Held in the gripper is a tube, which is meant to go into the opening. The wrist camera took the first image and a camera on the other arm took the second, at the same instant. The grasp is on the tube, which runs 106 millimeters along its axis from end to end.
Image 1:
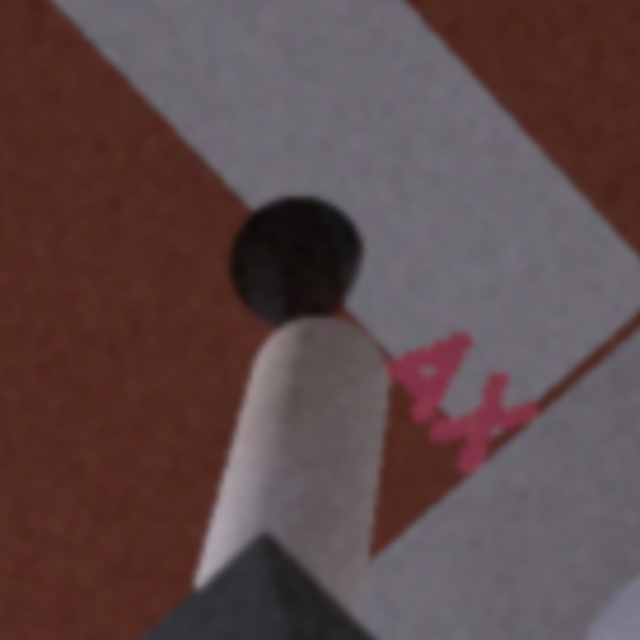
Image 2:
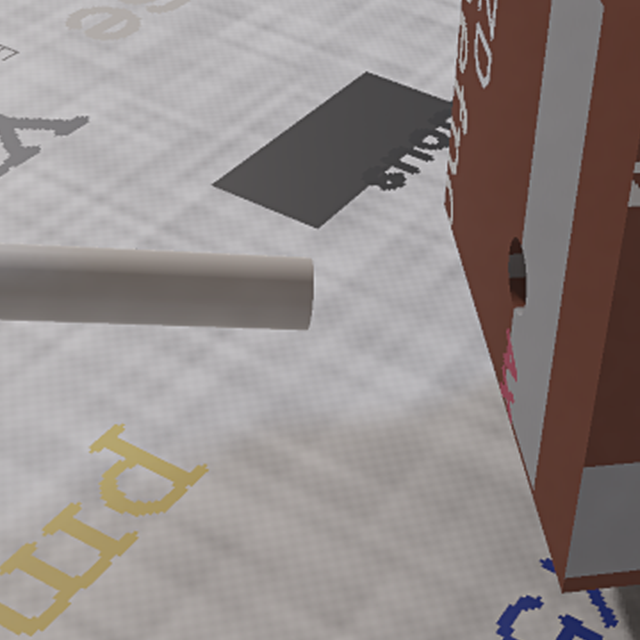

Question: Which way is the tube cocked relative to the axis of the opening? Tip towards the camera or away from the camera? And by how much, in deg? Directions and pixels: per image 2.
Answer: 3 degrees away

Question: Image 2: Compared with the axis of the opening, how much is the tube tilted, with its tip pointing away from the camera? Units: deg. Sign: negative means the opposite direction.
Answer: +3

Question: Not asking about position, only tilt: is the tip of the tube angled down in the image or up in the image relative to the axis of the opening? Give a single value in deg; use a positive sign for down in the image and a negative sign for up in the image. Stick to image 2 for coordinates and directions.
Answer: +6

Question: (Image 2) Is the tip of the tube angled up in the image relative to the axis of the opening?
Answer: No
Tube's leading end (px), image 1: (320, 383)
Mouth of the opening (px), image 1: (297, 262)
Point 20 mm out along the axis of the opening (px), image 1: (311, 361)
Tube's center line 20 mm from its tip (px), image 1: (301, 482)
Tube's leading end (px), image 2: (308, 293)
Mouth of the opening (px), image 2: (517, 276)
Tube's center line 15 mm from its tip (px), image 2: (160, 287)
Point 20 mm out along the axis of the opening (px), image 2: (331, 287)
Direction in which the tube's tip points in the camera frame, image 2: [0.96, 0.06, 0.28]
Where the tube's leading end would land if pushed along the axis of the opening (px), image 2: (516, 281)
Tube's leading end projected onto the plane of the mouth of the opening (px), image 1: (304, 271)
